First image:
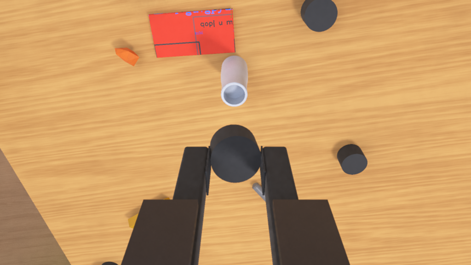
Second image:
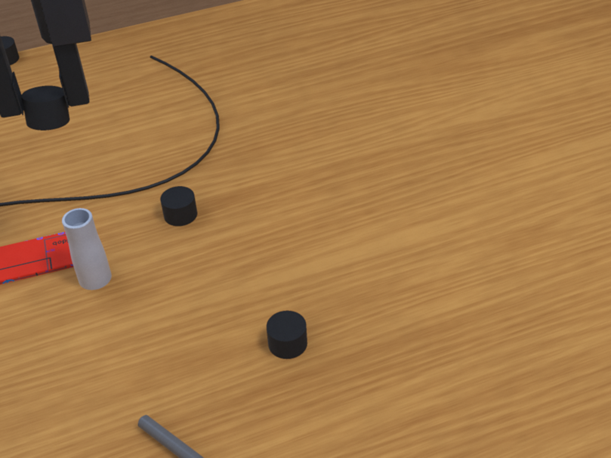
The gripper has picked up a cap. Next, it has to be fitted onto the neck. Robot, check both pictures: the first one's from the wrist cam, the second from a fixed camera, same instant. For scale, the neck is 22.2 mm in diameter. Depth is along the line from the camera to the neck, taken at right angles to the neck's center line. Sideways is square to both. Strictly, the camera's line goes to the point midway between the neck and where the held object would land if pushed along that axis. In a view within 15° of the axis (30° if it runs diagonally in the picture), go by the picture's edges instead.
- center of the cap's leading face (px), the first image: (233, 146)
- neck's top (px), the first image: (234, 94)
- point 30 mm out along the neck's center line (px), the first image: (234, 111)
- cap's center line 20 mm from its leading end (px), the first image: (236, 159)
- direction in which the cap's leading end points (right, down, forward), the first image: [-0.09, -0.34, 0.94]
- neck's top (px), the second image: (76, 217)
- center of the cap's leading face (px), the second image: (48, 121)
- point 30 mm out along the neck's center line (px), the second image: (67, 187)
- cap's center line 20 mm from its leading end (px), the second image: (43, 94)
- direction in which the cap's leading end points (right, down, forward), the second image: [0.00, 0.85, 0.52]
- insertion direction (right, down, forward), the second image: [0.04, 0.73, 0.69]
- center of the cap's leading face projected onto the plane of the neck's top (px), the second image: (76, 214)
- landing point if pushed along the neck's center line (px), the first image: (233, 90)
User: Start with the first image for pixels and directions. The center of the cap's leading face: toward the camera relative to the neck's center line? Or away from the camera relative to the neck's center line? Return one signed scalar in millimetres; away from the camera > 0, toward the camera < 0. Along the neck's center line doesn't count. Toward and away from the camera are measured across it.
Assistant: -4
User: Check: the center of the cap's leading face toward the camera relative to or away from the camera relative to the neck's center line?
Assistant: toward
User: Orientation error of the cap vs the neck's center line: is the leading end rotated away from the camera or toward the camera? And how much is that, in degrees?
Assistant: away, 11°
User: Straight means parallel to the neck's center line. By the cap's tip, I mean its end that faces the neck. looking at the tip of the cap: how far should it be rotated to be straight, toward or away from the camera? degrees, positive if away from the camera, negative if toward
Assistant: -11°
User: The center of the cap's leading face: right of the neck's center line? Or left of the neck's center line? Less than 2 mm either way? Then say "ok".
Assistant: ok
